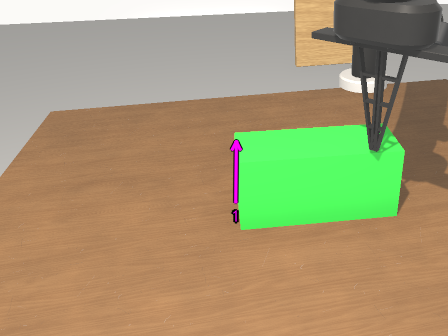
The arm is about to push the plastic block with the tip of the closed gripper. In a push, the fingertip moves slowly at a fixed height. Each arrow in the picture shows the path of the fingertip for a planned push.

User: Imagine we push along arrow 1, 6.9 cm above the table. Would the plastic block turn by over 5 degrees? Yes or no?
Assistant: Yes
